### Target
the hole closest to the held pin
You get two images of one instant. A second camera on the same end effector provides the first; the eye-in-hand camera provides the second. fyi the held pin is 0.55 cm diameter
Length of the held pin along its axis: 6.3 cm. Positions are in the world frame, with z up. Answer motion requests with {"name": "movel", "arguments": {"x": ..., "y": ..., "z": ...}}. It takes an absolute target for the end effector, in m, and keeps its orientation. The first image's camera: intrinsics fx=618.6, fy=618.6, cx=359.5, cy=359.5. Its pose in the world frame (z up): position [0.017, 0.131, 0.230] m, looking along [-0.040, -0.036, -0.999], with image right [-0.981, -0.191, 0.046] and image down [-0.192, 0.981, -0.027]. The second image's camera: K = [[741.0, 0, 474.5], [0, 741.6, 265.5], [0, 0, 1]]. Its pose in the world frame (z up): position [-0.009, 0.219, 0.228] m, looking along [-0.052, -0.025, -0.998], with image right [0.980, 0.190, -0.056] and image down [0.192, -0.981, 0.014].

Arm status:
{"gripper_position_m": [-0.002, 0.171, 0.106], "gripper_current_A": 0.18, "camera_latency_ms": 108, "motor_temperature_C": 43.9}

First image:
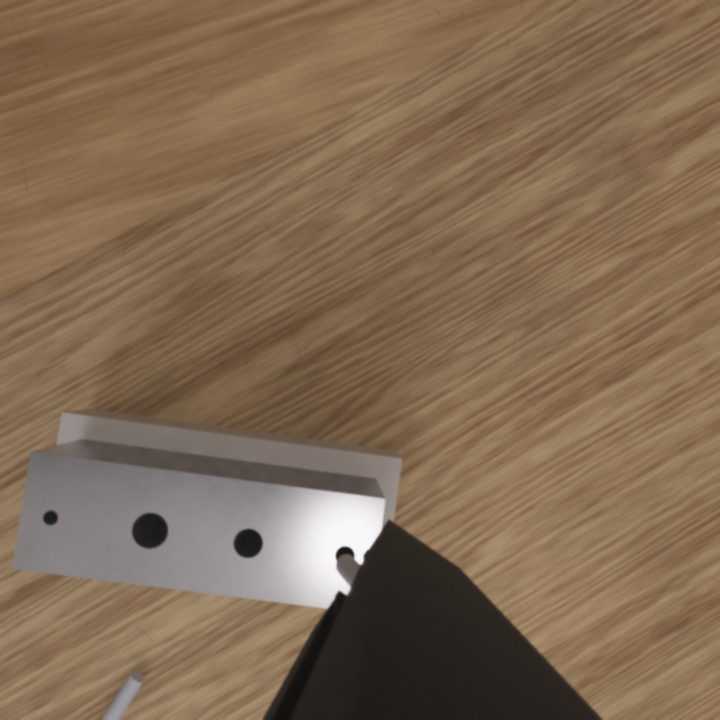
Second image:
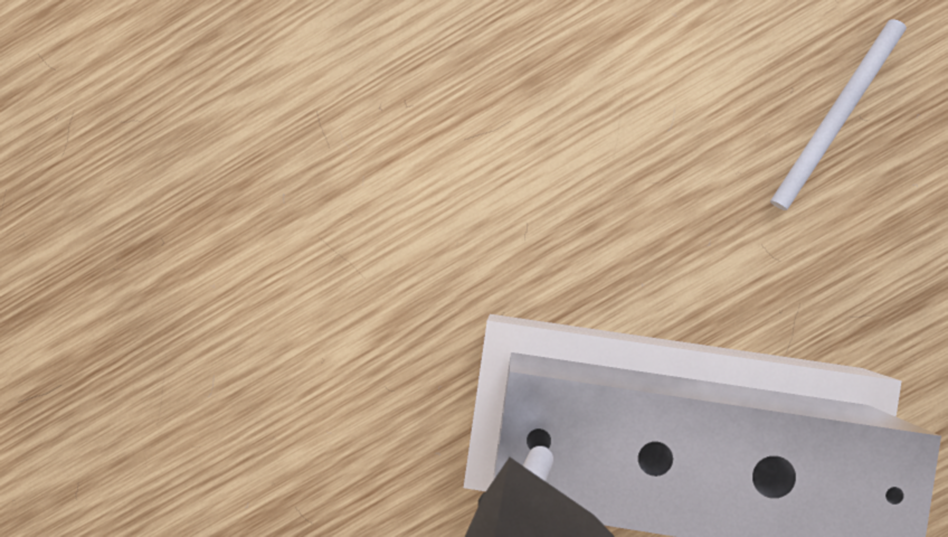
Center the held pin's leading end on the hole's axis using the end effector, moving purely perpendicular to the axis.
{"name": "movel", "arguments": {"x": -0.002, "y": 0.172, "z": 0.106}}
